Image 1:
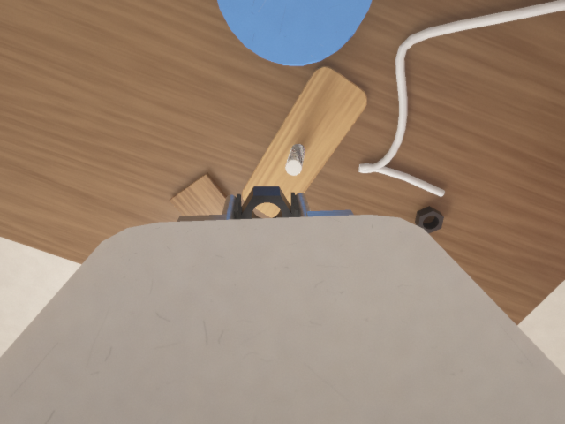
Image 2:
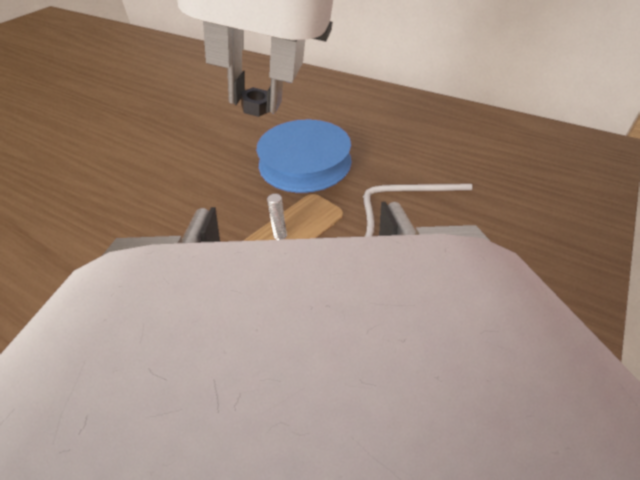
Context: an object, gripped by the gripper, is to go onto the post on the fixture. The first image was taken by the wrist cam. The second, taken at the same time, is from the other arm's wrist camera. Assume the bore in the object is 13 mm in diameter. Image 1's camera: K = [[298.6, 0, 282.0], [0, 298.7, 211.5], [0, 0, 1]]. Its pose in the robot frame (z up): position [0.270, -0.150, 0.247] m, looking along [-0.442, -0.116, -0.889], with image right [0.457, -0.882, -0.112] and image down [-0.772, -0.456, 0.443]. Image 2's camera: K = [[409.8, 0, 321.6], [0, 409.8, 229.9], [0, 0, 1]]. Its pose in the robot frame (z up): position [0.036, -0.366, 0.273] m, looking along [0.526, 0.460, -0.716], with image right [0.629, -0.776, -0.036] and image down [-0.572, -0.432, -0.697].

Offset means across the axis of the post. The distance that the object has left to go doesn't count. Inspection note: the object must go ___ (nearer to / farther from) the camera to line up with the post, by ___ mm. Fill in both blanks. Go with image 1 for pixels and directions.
Farther from, 5.1 mm
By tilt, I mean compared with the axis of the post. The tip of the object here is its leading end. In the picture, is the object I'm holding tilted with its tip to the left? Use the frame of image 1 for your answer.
Yes
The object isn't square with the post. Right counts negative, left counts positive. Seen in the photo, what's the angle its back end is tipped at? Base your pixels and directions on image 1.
-9.8°
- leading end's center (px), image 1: (266, 206)
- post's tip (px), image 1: (293, 167)
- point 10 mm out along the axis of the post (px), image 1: (292, 172)
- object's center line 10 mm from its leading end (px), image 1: (266, 216)
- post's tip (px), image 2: (274, 198)
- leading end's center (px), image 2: (255, 108)
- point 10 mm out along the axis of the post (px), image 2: (272, 188)
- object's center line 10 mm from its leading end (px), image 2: (256, 95)
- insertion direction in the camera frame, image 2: [0.04, 0.70, 0.72]
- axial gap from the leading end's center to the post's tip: 77.7 mm
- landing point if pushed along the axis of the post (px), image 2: (269, 191)
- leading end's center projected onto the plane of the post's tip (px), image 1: (284, 157)
